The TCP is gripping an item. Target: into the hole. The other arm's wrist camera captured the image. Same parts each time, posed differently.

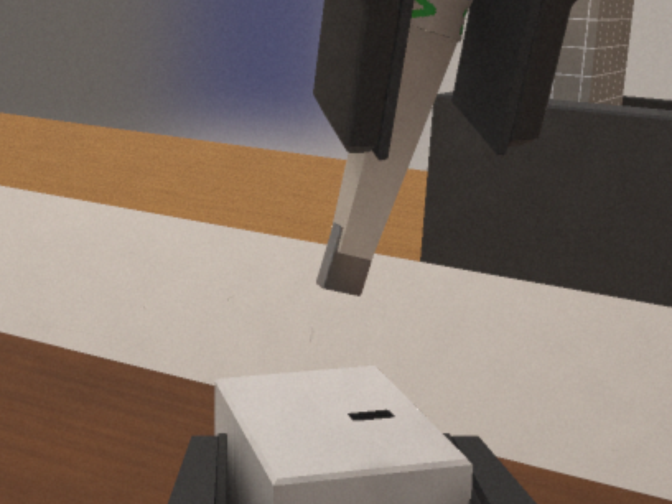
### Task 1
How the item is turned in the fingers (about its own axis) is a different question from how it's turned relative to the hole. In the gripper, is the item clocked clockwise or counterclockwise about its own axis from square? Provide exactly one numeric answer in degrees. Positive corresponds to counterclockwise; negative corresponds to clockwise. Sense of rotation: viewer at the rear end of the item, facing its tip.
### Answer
4.6
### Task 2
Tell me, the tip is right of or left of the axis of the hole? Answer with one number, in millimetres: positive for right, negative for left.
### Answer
-4.5
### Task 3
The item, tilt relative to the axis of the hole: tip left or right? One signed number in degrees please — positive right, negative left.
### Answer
-15.4
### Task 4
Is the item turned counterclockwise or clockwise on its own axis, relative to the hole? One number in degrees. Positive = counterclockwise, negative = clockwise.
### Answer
4.8
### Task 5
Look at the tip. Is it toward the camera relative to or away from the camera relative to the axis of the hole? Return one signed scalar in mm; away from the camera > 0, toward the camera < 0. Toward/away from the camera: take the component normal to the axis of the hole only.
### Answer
-5.4
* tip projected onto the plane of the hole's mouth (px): (335, 431)

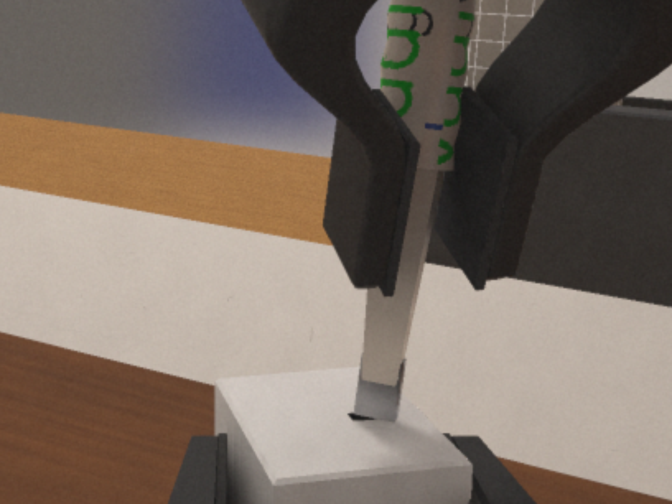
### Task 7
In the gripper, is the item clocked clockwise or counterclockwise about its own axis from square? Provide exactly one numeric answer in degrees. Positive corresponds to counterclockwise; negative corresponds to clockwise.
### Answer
-30.4
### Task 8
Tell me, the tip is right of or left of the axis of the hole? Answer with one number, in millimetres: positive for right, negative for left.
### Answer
0.6
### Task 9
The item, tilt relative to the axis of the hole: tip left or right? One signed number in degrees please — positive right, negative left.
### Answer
-6.0
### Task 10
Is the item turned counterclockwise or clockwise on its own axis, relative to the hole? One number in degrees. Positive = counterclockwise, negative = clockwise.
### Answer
-30.6
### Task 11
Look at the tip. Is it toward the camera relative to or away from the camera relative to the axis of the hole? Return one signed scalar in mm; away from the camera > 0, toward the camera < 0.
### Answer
-1.8
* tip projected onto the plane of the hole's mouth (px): (375, 421)

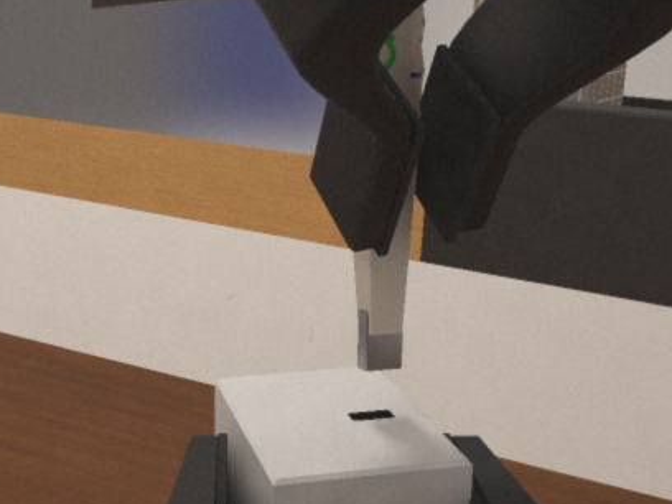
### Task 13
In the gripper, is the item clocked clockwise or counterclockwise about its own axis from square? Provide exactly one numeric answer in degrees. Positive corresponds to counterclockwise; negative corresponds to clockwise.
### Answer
1.2
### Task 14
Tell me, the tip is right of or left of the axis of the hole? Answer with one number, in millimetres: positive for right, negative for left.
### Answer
0.9
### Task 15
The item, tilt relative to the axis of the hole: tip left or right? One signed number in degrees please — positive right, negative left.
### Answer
1.1
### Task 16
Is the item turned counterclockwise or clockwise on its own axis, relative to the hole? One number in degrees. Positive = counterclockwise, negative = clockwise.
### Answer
8.0
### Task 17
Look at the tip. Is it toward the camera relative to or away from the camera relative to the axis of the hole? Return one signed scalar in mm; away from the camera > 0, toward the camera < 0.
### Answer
1.5
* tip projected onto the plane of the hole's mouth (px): (378, 411)

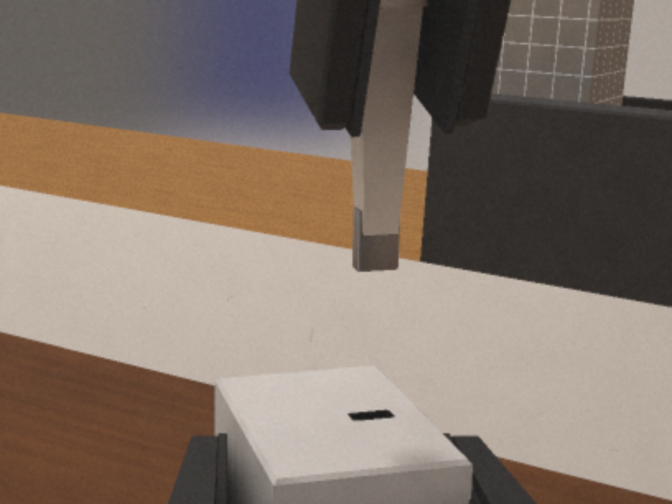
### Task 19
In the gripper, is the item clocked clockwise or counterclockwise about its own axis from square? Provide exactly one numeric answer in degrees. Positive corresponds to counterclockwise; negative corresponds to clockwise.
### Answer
0.0
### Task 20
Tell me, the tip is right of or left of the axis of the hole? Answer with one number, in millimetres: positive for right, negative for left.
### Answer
0.0
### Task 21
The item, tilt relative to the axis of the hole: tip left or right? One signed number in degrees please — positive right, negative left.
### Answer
0.0
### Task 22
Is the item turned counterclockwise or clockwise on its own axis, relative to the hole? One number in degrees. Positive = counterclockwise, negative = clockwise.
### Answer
0.0
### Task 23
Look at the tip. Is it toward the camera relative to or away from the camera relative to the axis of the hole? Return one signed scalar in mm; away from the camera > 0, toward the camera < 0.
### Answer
0.0
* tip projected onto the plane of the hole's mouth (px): (371, 415)

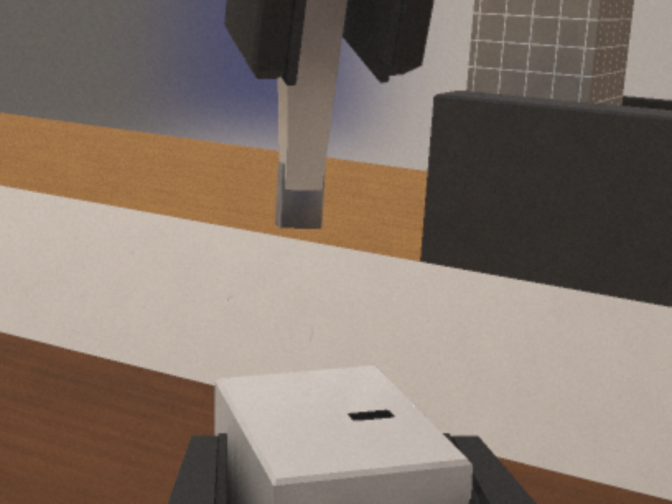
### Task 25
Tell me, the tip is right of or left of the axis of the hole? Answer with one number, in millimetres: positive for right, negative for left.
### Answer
-9.6
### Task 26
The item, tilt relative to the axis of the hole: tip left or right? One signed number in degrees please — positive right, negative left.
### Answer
-2.4
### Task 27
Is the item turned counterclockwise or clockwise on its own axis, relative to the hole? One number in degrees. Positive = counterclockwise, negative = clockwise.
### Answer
-1.3
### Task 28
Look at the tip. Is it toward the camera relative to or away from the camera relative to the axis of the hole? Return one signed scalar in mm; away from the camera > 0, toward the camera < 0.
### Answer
-3.7
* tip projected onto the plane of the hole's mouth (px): (296, 424)

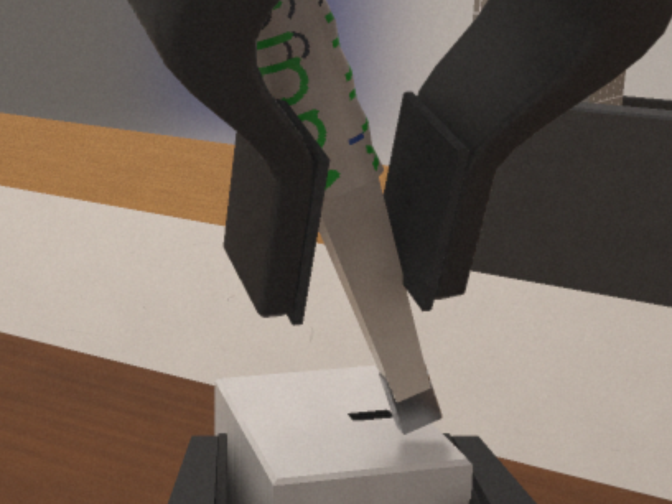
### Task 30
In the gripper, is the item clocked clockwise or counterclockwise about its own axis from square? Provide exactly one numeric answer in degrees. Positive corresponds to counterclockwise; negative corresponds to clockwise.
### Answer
-7.1
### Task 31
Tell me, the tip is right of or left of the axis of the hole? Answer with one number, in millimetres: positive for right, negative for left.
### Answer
6.1
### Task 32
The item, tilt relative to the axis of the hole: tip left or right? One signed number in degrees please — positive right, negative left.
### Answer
18.4
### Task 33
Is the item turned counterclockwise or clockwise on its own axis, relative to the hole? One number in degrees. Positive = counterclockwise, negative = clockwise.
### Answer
-1.5
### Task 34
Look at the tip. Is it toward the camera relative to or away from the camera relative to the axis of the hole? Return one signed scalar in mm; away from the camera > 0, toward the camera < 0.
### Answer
-6.8
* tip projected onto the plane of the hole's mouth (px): (419, 440)

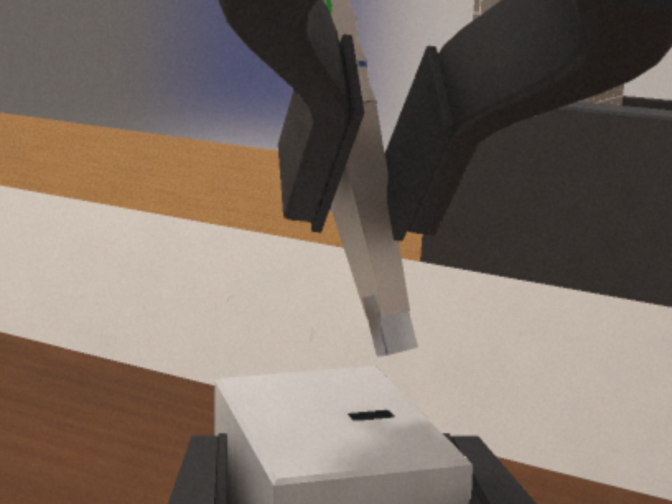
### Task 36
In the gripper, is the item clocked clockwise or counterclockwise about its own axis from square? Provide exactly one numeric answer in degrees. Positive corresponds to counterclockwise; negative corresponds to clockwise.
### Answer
22.4
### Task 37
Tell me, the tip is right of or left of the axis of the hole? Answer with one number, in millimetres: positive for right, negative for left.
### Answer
3.1
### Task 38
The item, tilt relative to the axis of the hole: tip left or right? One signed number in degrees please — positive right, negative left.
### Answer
15.2
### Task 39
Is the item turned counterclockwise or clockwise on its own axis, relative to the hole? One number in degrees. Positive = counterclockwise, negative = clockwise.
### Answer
21.8
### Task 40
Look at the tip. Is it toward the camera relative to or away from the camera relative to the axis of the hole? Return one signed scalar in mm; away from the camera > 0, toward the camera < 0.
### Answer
1.5
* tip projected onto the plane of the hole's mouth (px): (395, 412)
